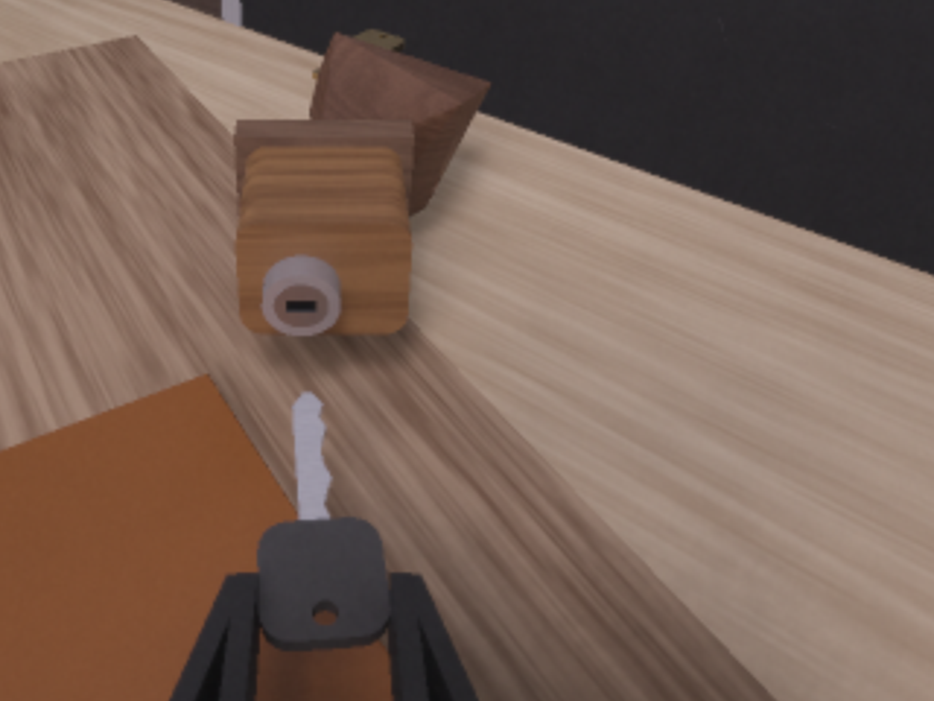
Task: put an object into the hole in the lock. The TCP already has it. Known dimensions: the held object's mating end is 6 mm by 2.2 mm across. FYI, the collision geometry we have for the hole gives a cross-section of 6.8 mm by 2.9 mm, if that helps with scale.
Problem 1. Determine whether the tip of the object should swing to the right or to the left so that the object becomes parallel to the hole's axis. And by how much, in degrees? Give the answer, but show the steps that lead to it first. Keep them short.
Tip at (307, 396)
30 mm back along its center line: (318, 537)
If it were straight, that would be at (304, 529)
The difference has a component of 14.5 px to the right
At about 6.07 px/mm, that's 14.5 / 6.07 = 2.4 mm
Its back end leans asin(2.4 / 30) = 5° that way, so its tip points to the left
So: right, 5 degrees
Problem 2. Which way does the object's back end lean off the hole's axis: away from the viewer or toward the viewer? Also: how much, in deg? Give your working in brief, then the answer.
Tip at (307, 396)
30 mm back along its center line: (318, 537)
If it were straight, that would be at (304, 529)
The difference has a component of 7.7 px away from the viewer
At about 3.85 px/mm, that's 7.7 / 3.85 = 2.0 mm
Its back end leans asin(2.0 / 30) = 4° that way, so its tip points toward the viewer
So: away, 4 degrees
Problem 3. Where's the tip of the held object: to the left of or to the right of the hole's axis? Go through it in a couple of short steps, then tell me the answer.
Tip at (307, 396), hole at (301, 306)
Gap along the axis ≈ 26.7 mm
Pushed straight in, it lands at (309, 306)
Its miss has a component of 8.3 px to the right
Scale that way ≈ 4.64 px/mm
Offset = 8.3 / 4.64 = 1.8 mm
So: right
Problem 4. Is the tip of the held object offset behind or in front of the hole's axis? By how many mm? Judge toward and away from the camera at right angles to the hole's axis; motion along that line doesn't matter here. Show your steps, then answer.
Tip at (307, 396), hole at (301, 306)
Gap along the axis ≈ 26.7 mm
Pushed straight in, it lands at (309, 306)
Its miss has a component of 0.2 px toward the viewer
Scale that way ≈ 3.58 px/mm
Offset = 0.2 / 3.58 = 0.1 mm
So: in front, 0.1 mm
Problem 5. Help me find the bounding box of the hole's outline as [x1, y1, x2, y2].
[285, 301, 317, 311]
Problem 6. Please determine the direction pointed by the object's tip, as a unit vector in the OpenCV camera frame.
[-0.08, -0.61, 0.79]
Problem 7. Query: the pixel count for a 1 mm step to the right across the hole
4.6
